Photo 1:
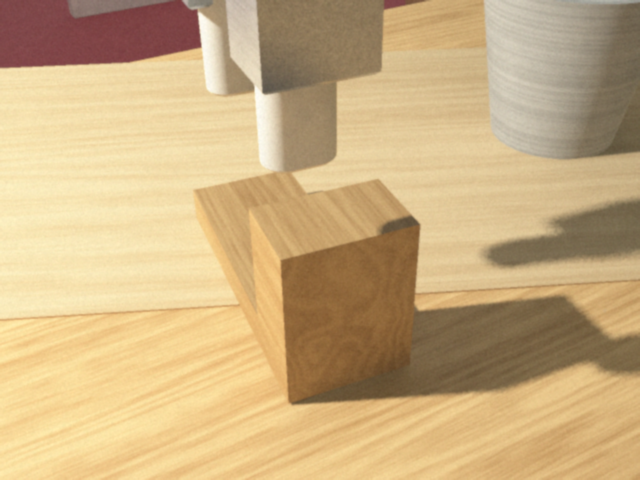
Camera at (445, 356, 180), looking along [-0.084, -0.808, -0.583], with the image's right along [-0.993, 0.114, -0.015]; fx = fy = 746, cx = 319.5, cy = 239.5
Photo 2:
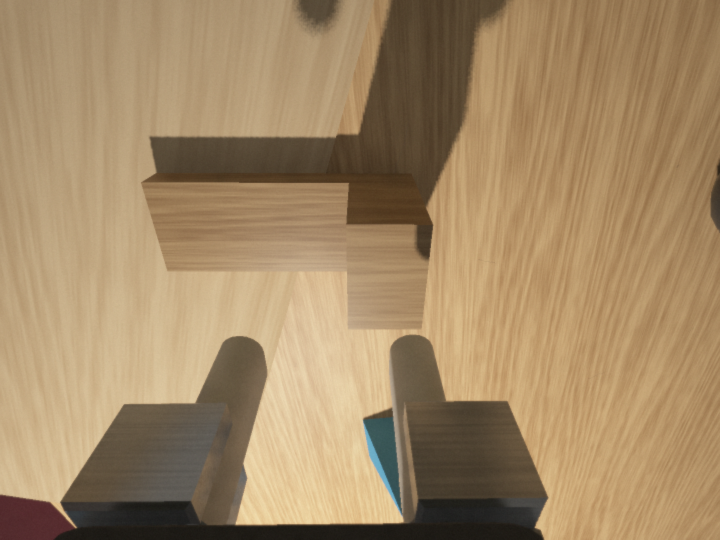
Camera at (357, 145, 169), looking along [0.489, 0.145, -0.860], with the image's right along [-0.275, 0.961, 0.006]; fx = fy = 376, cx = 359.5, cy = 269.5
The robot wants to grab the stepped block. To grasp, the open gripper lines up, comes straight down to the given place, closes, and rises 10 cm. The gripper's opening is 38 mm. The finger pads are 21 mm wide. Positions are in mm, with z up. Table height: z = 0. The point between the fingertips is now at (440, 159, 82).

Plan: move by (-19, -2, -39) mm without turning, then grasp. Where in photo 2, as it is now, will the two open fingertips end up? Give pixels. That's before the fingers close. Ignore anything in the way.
(289, 246) and (391, 245)

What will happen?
A finger hits the stepped block on the way in.
